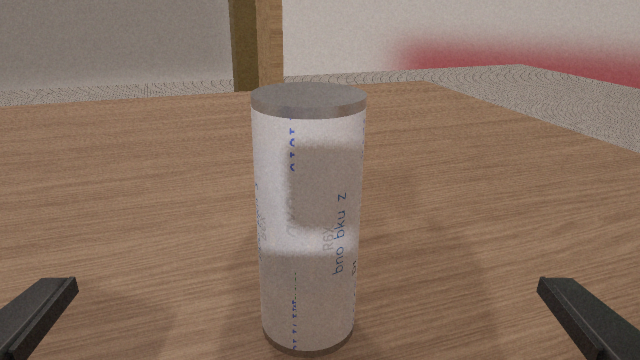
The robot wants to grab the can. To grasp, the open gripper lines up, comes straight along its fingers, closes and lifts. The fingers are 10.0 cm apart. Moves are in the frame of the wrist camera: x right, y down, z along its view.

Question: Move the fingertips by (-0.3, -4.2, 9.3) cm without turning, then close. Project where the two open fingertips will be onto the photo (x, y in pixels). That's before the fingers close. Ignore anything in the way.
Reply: (191, 133) and (423, 135)

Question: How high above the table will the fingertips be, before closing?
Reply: 12.0 cm

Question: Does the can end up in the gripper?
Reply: No
